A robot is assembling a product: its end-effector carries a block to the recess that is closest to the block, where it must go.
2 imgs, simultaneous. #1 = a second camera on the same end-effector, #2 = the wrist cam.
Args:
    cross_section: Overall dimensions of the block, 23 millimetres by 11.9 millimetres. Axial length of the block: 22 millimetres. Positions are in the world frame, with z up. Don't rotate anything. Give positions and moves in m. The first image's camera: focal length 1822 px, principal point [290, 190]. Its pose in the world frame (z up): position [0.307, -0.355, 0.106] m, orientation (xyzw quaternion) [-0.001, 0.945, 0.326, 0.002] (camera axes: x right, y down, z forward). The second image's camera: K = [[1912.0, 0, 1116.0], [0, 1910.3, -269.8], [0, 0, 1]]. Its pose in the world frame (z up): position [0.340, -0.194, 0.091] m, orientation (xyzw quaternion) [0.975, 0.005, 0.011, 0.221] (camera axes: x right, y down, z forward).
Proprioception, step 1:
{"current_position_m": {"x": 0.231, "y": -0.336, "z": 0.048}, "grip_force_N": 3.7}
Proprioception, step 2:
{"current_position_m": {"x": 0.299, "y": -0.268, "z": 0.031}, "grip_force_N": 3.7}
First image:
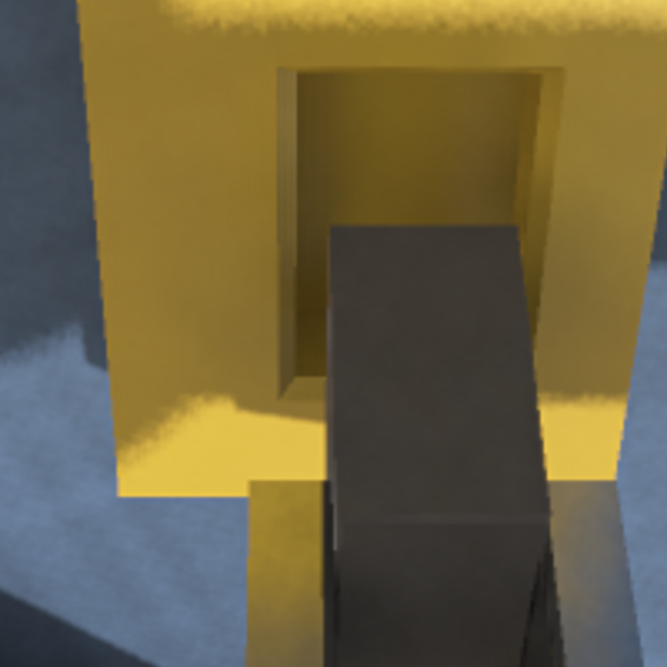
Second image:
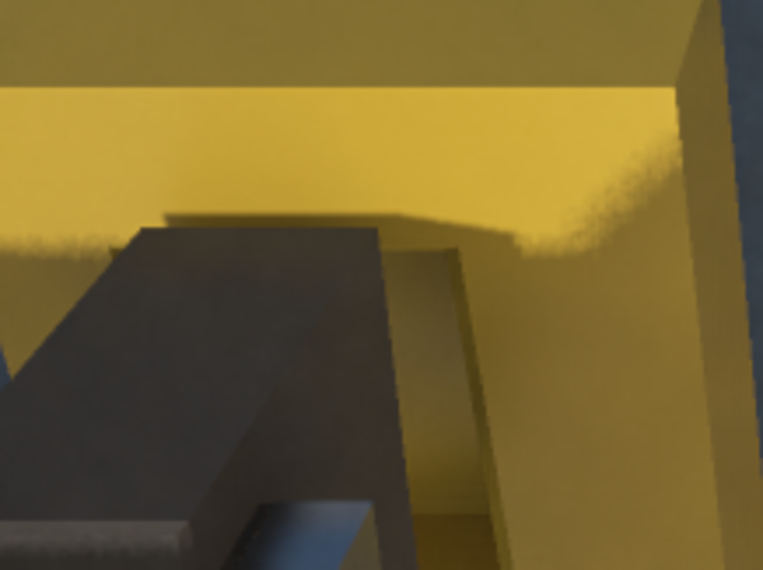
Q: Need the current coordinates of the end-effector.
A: {"x": 0.299, "y": -0.268, "z": 0.031}
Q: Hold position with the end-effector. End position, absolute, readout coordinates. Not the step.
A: {"x": 0.299, "y": -0.268, "z": 0.031}
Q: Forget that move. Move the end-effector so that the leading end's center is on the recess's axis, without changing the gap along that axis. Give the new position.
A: {"x": 0.299, "y": -0.274, "z": 0.031}
